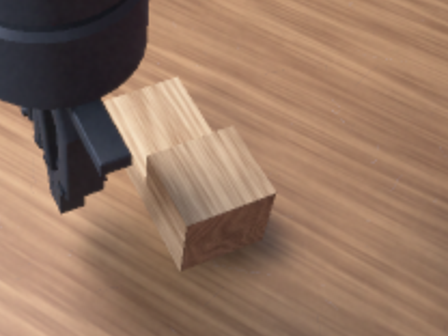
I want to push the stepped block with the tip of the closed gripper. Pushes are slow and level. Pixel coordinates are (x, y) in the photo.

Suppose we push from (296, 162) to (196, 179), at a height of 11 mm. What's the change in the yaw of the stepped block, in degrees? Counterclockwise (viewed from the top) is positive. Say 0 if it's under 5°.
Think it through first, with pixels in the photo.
In the photo, it goes mostly left.
The center of mass is at (188, 175). Projected to the push's height, it's at (188, 180).
The push's line passes through the center of mass.
Pushing left, through the center of mass, slides it with almost no turn.
Answer: 0
